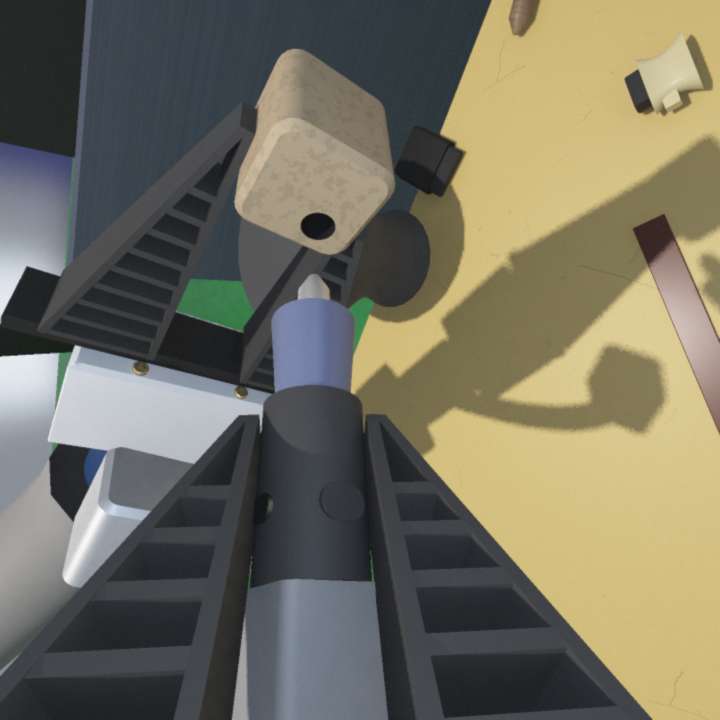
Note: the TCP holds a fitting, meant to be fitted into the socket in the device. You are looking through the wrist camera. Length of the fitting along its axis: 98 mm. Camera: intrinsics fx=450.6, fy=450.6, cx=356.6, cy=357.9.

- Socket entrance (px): (318, 226)
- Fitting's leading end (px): (314, 278)
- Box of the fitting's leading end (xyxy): [308, 273, 320, 282]
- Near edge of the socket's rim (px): (318, 212)
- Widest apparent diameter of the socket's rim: 35 px
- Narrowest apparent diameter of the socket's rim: 27 px
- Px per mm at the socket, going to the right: 4.4
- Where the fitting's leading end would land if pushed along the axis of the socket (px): (314, 250)
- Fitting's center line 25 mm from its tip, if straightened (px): (313, 369)
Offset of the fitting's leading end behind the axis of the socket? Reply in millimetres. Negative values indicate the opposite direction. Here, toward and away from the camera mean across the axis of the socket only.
7.5
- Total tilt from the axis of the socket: 0°
